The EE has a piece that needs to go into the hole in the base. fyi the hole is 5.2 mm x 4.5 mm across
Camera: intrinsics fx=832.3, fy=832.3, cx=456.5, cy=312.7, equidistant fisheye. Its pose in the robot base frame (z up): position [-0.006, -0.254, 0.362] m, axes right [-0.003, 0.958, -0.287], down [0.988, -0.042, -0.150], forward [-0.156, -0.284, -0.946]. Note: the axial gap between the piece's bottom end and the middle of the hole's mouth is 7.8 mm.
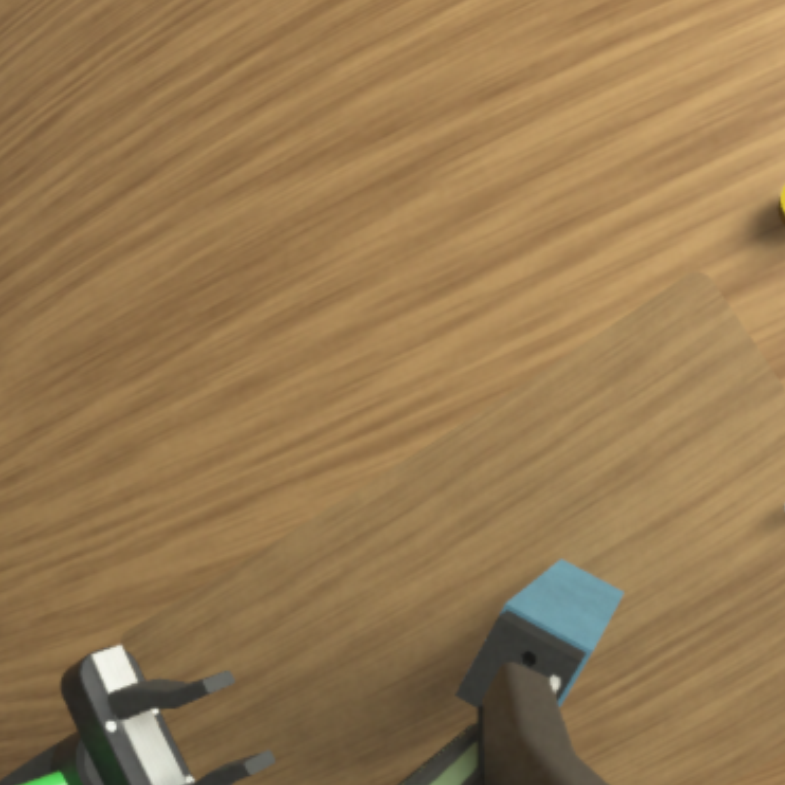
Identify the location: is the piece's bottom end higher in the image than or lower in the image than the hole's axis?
lower
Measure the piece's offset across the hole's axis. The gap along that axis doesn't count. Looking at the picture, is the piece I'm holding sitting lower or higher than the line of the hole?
lower
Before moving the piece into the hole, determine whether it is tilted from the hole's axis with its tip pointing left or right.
left
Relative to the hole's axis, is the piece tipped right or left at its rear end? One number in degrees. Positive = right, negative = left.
3
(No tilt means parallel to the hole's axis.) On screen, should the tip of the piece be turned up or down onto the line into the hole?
up
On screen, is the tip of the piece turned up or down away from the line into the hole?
down
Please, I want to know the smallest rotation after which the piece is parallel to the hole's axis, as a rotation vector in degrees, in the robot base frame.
[3, 8, 0]
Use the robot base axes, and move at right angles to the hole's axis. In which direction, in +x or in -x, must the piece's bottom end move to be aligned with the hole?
-x
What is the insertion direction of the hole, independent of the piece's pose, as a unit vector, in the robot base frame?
[0.00, 0.00, -1.00]
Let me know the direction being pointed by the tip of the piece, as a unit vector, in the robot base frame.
[0.14, -0.05, -0.99]
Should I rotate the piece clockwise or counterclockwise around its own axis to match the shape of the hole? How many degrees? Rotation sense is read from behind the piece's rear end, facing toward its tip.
Unclear from this view: probably between 13° clockwise and 24° counterclockwise. A closer look or another angle would help.
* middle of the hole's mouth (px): (528, 659)
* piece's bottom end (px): (553, 682)
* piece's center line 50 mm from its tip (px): (527, 712)
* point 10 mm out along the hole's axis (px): (521, 667)
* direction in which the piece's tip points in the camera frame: [0.23, 0.29, 0.93]
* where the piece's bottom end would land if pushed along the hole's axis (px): (558, 675)
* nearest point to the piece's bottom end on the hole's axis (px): (522, 665)
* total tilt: 8°
